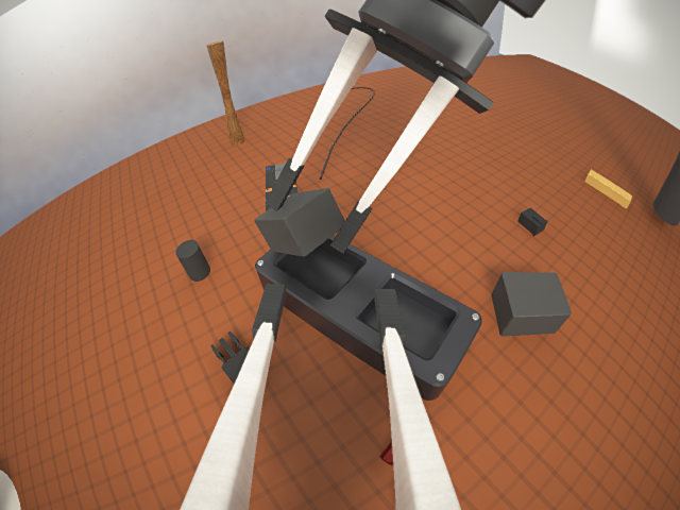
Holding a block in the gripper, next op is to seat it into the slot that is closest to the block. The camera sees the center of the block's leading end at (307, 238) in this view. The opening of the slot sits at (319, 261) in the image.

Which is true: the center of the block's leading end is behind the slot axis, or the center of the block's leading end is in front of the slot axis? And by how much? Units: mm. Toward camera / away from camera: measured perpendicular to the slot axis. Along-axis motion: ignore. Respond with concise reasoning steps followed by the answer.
Bottom at (307, 238), slot at (319, 261)
Gap along the axis ≈ 13.6 mm
Pushed straight in, it lands at (309, 252)
Its miss has a component of 10.3 px away from the viewer
Scale that way ≈ 1.12 px/mm
Offset = 10.3 / 1.12 = 9.2 mm
Answer: 9.2 mm behind
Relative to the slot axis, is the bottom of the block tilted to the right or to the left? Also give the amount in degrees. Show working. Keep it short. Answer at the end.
Bottom at (307, 238)
20 mm back along its center line: (292, 211)
If it were straight, that would be at (303, 214)
The difference has a component of 10.3 px to the left
At about 1.64 px/mm, that's 10.3 / 1.64 = 6.3 mm
Its top leans asin(6.3 / 20) = 18° that way, so its bottom points to the right
Answer: 18 deg right
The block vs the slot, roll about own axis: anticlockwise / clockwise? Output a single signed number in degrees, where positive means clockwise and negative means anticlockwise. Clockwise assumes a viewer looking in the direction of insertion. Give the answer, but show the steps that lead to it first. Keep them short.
Across its bottom, its midline runs from (287, 253) to (326, 224)
Matched to the slot, that would run from (288, 253) to (324, 224)
So it's rolled about 6° clockwise
Answer: 6
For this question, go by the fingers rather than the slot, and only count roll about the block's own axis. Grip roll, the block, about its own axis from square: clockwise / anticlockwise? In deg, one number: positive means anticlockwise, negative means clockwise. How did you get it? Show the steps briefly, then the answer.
Across its bottom, its midline runs from (287, 253) to (326, 224)
Square in the fingers, that would run from (295, 253) to (318, 225)
So it's rolled about 27° clockwise
Answer: -27
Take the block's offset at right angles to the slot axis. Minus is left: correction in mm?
5.1 mm
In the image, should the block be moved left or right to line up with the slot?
Right
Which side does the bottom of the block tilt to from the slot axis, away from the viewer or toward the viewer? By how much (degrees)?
25 deg toward
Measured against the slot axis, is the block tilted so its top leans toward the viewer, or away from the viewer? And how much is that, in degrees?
25 deg away
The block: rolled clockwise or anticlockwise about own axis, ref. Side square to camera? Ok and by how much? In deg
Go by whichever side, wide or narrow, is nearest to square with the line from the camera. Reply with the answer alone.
25 deg anticlockwise
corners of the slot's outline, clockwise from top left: (274, 262), (310, 231), (365, 260), (329, 298)
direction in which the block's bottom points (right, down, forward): [0.42, 0.82, 0.39]
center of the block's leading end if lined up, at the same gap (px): (316, 247)
